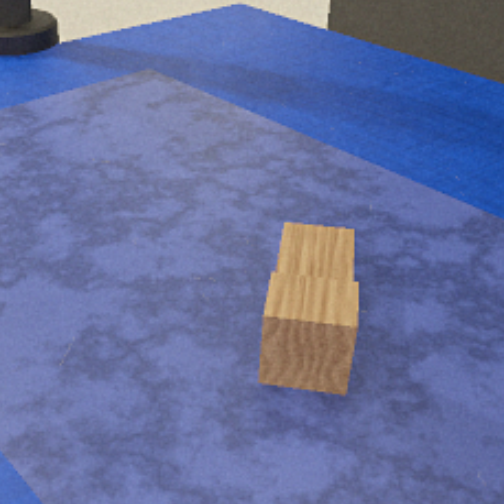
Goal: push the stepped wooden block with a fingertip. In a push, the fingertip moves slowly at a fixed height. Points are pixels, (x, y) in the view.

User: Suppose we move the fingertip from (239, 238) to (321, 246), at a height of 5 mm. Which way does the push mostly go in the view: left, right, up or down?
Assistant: right

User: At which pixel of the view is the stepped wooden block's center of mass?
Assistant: (311, 303)

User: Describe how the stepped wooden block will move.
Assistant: It slides, and turns clockwise by about 15° (seen from above).
